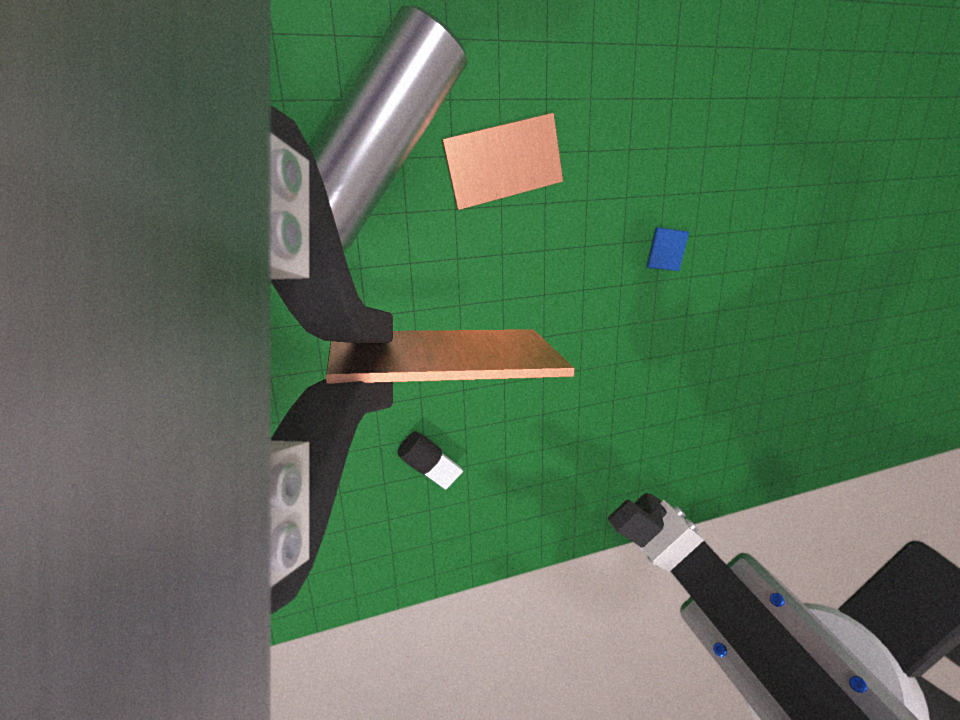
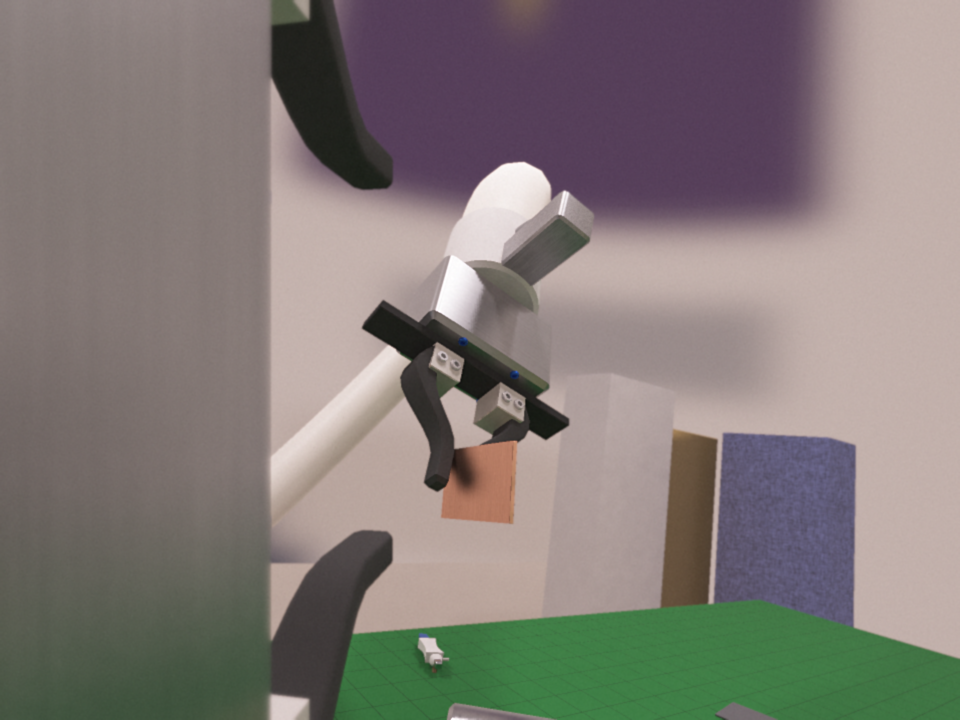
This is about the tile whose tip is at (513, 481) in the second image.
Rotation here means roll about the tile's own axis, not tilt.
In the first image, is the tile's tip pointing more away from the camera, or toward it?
away
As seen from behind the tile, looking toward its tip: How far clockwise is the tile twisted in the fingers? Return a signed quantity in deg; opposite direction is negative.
20
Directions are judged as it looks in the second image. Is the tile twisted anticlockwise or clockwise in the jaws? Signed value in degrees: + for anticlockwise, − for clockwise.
20
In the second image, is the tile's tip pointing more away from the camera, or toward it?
toward
